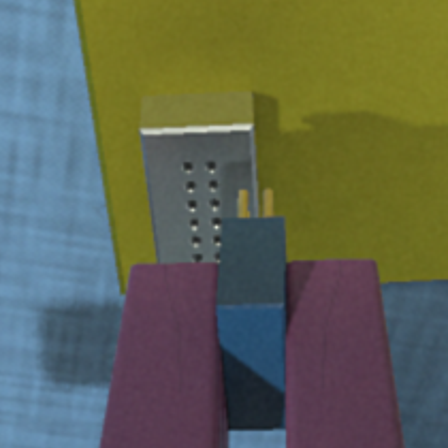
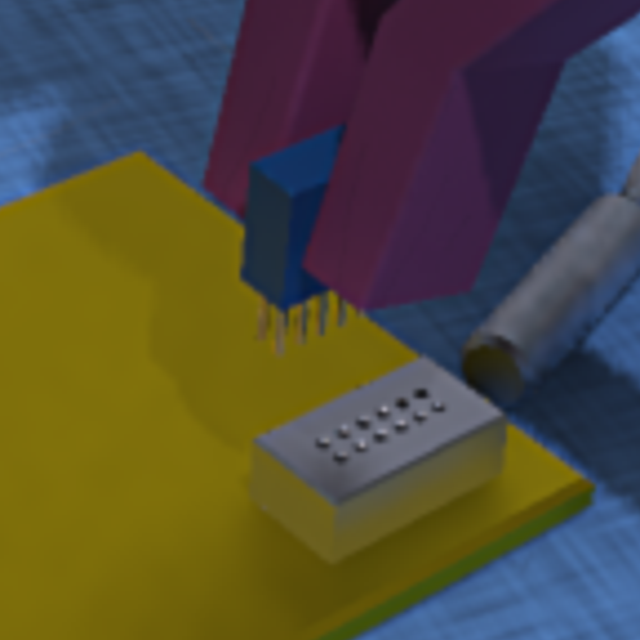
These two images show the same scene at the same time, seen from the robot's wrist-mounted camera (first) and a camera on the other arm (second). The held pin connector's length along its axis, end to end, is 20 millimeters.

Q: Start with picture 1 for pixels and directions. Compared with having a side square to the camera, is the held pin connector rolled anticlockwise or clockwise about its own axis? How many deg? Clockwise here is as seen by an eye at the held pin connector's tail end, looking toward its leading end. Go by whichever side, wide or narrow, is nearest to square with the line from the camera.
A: 4° anticlockwise

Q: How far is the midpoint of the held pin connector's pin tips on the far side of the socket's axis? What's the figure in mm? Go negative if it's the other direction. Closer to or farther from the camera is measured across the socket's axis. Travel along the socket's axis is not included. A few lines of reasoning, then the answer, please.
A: Picture 1: leading end at [259, 242], socket at [204, 213]
Picture 2: leading end at [321, 321], socket at [381, 425]
Let g be the gap along the axis, d the offset away from picture 1's camera, and s the offset to the right in picture 1
s ≈ 5.9 mm
In picture 1 it looks 2.9 mm out along the axis: 0.59 g + 0.81 d - 0.03 s = 2.9
In picture 2 it looks -6.6 mm across the axis (right is positive): 0.75 d - 0.66 s = -6.6
Solving: g = 10.2 mm, d = -3.6 mm
=> -3.6

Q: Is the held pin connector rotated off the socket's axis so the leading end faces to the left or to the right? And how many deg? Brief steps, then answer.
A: Leading end at [259, 242]
20 mm back along its center line: [254, 372]
If it were straight, that would be at [263, 372]
The difference has a component of 9.1 px to the left
At about 10.66 px/mm, that's 9.1 / 10.66 = 0.9 mm
Its tail end leans asin(0.9 / 20) = 3° that way, so its leading end points to the right
=> 3° right

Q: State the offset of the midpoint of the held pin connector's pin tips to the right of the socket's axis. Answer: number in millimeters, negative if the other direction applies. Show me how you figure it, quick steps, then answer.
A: Leading end at [259, 242], socket at [204, 213]
Gap along the axis ≈ 10.1 mm
Pushed straight in, it lands at [257, 187]
Its miss has a component of 52.9 px to the right
Scale that way ≈ 8.91 px/mm
Offset = 52.9 / 8.91 = 5.9 mm
=> +5.9

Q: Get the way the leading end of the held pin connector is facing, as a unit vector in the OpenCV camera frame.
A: [0.00, -0.68, 0.74]

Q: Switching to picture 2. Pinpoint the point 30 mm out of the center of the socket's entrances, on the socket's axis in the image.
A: [402, 163]

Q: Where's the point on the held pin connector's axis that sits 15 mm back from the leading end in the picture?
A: [334, 192]

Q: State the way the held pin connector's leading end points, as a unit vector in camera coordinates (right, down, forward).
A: [-0.09, 0.86, 0.50]

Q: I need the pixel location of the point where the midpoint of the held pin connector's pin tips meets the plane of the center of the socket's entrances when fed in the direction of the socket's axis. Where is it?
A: [315, 405]
